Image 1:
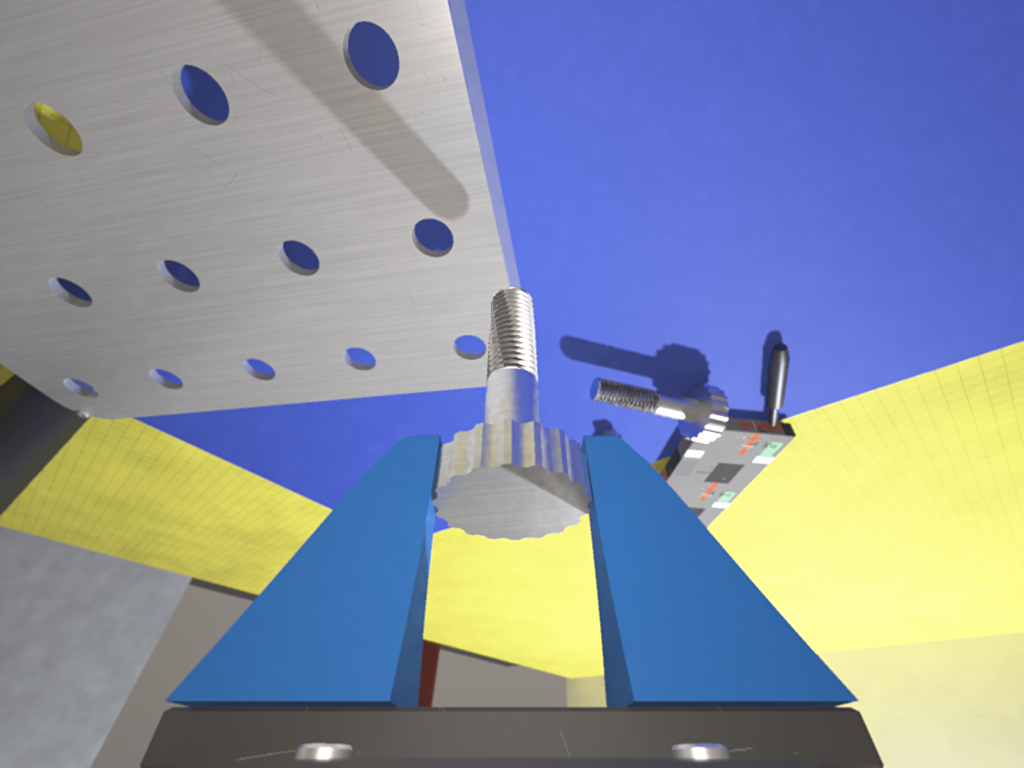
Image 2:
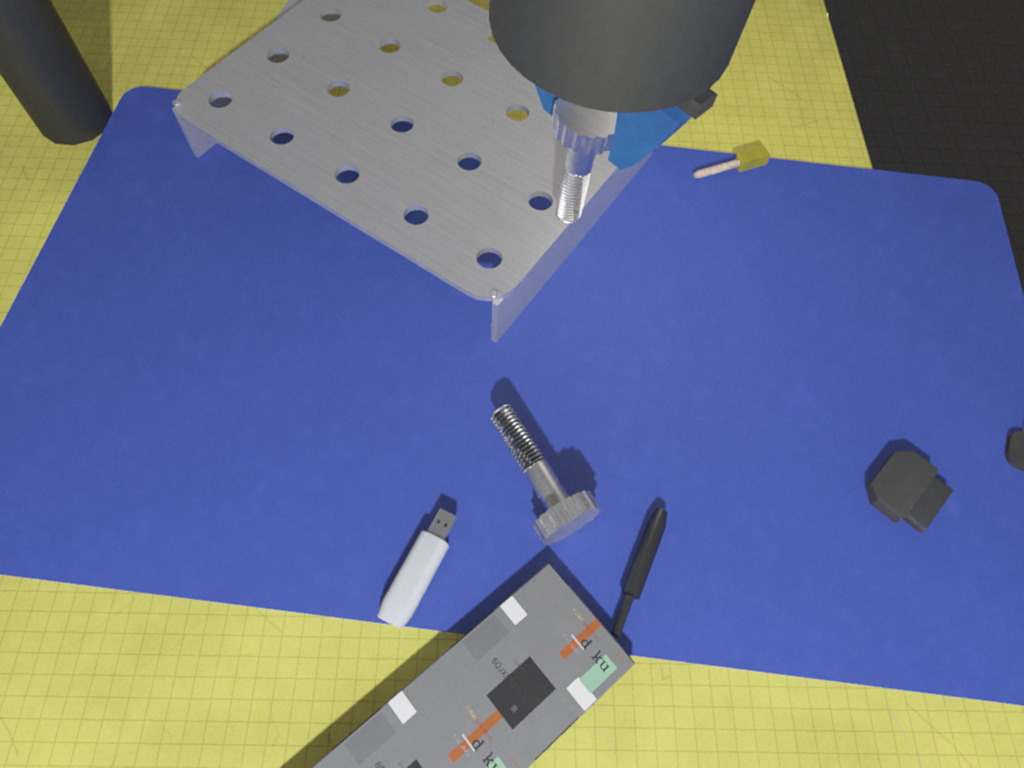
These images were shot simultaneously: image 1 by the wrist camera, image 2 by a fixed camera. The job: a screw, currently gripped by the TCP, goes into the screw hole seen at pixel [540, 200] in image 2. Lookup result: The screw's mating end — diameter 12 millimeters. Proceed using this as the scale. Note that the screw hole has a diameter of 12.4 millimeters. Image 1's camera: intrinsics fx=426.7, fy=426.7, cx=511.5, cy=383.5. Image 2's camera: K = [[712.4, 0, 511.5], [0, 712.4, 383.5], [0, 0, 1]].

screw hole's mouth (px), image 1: (432, 238)
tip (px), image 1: (512, 303)
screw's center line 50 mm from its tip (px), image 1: (512, 453)
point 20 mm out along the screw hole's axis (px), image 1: (419, 276)
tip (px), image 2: (567, 213)
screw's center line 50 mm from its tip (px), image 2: (586, 132)
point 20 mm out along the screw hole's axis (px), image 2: (543, 171)
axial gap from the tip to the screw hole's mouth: 18.3 mm
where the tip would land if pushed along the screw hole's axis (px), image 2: (563, 239)
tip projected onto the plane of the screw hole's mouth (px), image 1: (514, 267)
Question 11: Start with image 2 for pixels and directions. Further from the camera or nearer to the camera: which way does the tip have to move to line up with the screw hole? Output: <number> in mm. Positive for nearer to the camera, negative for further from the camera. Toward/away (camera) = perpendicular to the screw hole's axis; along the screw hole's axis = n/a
-22.0
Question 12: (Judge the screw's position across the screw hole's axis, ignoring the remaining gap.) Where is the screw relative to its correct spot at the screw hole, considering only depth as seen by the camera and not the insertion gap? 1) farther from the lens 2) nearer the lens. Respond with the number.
2
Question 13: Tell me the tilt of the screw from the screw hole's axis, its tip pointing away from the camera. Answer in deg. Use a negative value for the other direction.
1
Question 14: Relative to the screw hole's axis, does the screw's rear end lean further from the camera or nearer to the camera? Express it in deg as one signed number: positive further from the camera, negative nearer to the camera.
-1
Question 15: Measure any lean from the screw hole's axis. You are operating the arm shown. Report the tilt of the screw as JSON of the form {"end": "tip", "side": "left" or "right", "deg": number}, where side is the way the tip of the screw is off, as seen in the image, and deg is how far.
{"end": "tip", "side": "left", "deg": 2}
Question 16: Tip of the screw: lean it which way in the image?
Right
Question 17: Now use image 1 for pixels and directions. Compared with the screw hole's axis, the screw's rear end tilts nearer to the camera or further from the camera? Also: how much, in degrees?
nearer, 1°
